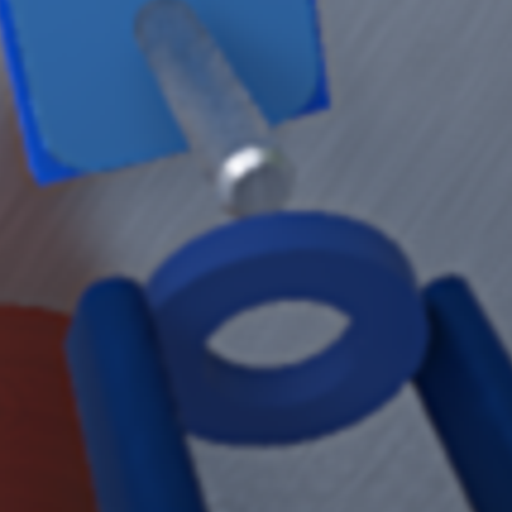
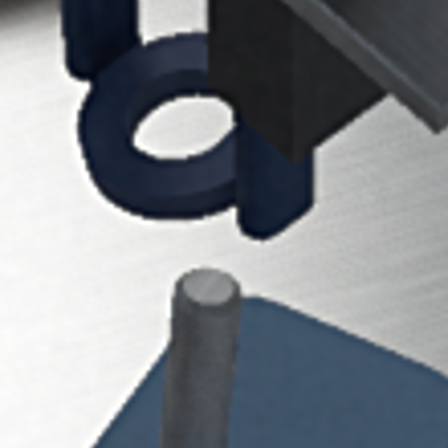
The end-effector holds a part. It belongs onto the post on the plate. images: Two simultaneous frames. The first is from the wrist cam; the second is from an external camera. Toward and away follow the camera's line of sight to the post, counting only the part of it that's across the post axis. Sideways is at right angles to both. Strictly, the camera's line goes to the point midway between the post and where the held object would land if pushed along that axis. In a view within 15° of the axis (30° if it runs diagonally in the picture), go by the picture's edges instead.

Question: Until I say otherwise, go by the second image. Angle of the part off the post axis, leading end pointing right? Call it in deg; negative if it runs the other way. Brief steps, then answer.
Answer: Leading end at (189, 140)
10 mm back along its center line: (175, 93)
If it were straight, that would be at (194, 88)
The difference has a component of 18.1 px left
At about 7.29 px/mm, that's 18.1 / 7.29 = 2.5 mm
Its back end leans asin(2.5 / 10) = 14° that way, so its leading end points right
Final answer: 14

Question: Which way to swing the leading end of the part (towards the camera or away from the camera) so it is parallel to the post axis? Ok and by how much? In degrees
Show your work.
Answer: Leading end at (189, 140)
10 mm back along its center line: (175, 93)
If it were straight, that would be at (194, 88)
The difference has a component of 5.3 px towards the camera
At about 5.04 px/mm, that's 5.3 / 5.04 = 1.1 mm
Its back end leans asin(1.1 / 10) = 6° that way, so its leading end points away from the camera
Final answer: towards, 6 degrees

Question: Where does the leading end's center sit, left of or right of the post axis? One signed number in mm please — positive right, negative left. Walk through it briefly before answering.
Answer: Leading end at (189, 140), post at (208, 285)
Gap along the axis ≈ 26.3 mm
Pushed straight on, it lands at (177, 272)
Its miss has a component of 32.6 px left
Scale that way ≈ 7.01 px/mm
Offset = 32.6 / 7.01 = 4.7 mm
Final answer: -4.7

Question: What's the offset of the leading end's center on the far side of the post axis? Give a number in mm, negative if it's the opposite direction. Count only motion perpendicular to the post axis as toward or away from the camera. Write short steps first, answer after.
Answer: The second image: leading end at (189, 140), post at (208, 285)
The first image: leading end at (276, 315), post at (259, 190)
Let g be the gap along the axis, d the offset away from the second image's camera, and s the offset to the right in the second image
s ≈ -4.6 mm
In the second image it looks 19.8 mm out along the axis: 0.7 g + 0.72 d = 19.8
In the first image it looks 12.4 mm out along the axis: 0.52 g - 0.85 d - 0.09 s = 12.4
Solving: g = 26.3 mm, d = 2.0 mm
Final answer: 2.0

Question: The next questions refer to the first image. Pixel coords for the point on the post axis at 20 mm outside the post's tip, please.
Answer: (306, 271)

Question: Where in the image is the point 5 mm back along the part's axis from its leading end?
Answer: (280, 350)

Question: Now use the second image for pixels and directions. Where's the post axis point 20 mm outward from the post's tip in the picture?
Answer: (218, 186)

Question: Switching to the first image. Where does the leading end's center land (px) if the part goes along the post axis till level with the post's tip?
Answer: (219, 201)

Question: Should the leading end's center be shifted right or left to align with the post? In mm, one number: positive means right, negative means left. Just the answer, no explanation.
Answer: 4.9

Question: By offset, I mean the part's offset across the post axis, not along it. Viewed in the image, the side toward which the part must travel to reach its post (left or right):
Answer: Right
